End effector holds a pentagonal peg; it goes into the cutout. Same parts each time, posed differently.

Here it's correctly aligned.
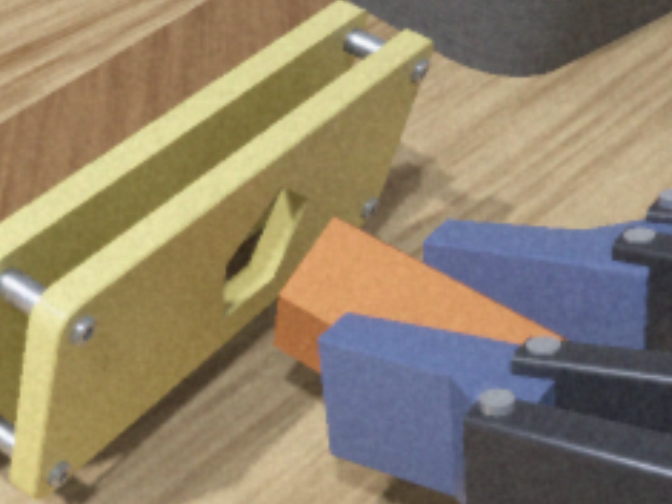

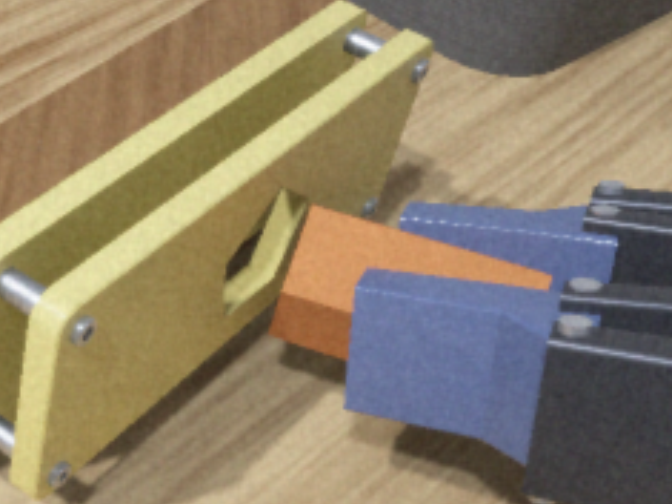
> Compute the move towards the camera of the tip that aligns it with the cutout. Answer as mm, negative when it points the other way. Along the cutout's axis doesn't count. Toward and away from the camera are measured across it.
5.2
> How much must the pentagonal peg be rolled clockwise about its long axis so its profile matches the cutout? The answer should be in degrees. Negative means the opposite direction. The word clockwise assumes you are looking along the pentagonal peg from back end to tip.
1.5
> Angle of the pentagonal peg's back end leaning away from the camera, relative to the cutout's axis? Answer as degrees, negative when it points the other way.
15.7
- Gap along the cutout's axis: 4.6 mm

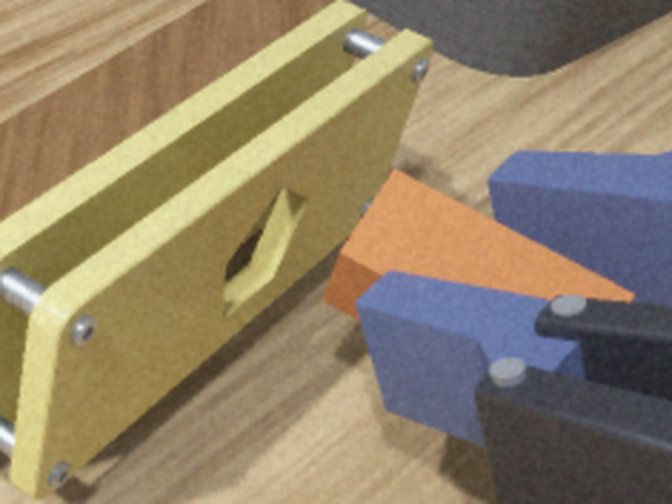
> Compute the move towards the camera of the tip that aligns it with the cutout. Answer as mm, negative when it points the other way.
-3.1
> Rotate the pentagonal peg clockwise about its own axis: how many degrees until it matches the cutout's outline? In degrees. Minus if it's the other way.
1.3
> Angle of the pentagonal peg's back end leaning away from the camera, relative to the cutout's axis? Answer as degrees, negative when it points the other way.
8.6
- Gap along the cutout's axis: 14.9 mm

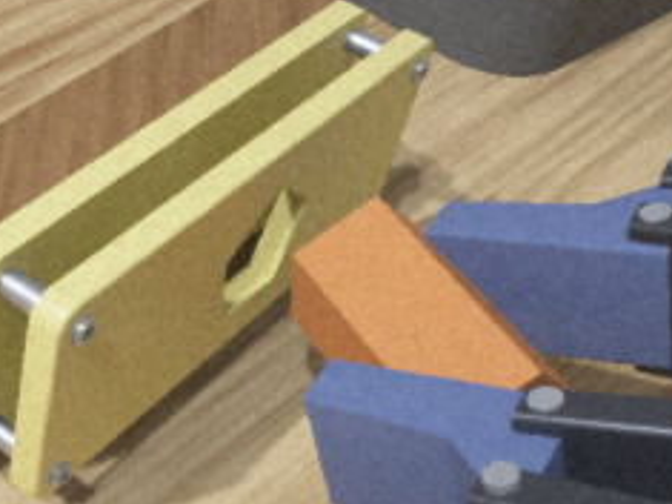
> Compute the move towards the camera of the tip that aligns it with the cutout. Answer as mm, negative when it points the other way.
-4.9
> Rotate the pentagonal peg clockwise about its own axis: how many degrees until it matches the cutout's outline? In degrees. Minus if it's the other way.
-1.3
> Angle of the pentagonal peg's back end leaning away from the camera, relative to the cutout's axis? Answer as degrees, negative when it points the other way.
-18.2
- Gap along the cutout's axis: 15.8 mm

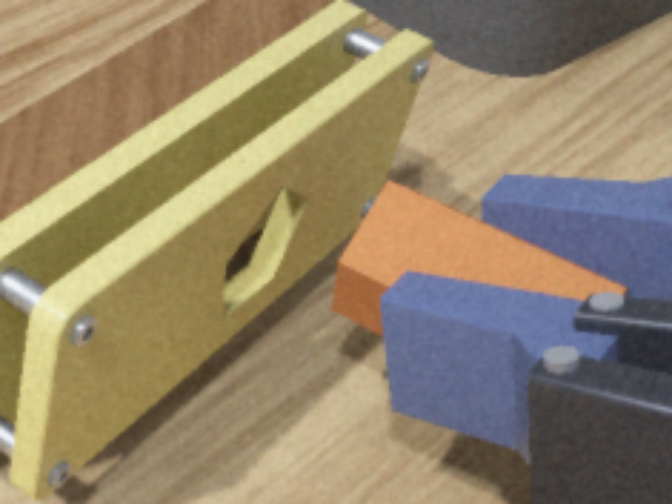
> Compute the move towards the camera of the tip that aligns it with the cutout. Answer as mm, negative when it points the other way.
6.9
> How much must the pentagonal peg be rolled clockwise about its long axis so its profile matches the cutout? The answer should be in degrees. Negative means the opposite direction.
3.2
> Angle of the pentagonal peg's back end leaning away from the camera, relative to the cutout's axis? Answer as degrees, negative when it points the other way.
2.7
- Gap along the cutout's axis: 13.9 mm

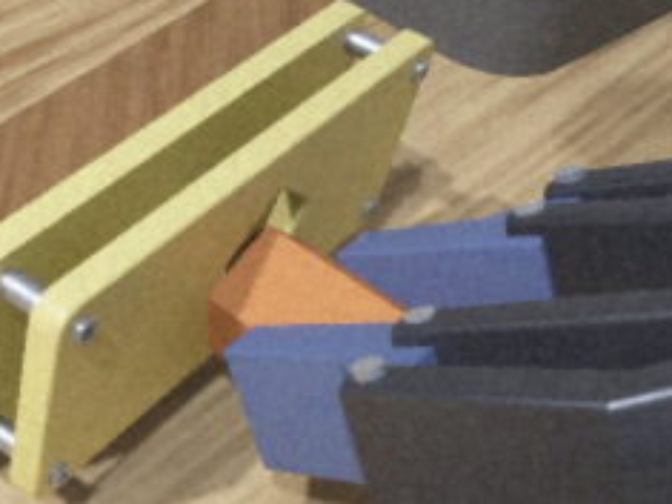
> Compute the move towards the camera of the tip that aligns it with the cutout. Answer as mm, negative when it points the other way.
-0.6
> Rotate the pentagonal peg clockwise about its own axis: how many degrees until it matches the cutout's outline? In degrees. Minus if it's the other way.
-0.2
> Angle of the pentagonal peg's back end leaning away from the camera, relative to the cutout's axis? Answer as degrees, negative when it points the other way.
-4.6
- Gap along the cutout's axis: 1.5 mm

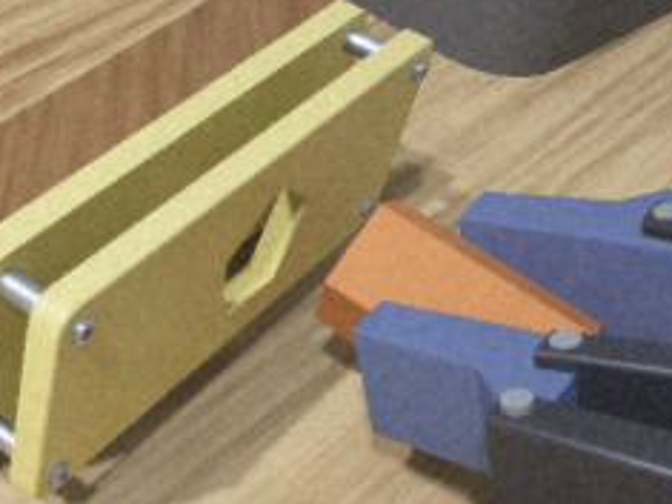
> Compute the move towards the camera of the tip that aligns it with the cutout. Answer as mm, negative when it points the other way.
9.4
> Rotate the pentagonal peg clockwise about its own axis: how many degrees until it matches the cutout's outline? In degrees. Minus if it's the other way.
8.0
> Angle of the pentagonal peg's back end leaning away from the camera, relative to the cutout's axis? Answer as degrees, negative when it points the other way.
7.6
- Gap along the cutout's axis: 12.4 mm

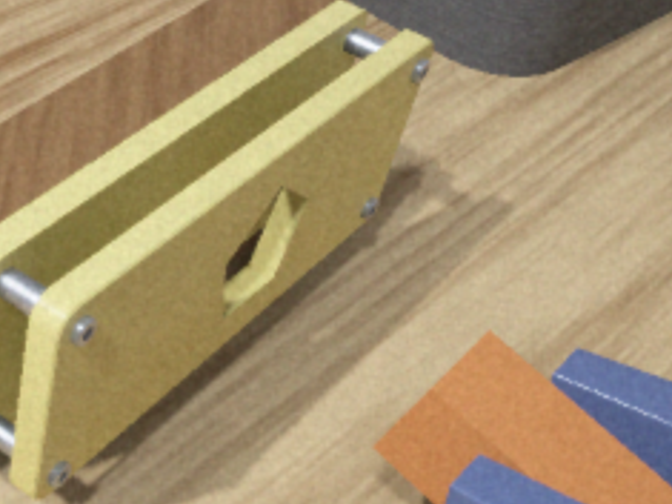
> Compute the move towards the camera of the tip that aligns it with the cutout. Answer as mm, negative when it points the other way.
-4.2
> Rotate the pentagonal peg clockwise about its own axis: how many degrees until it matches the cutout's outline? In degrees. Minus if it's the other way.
-25.7
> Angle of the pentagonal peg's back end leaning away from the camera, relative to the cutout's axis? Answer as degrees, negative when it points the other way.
8.3
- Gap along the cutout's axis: 39.1 mm
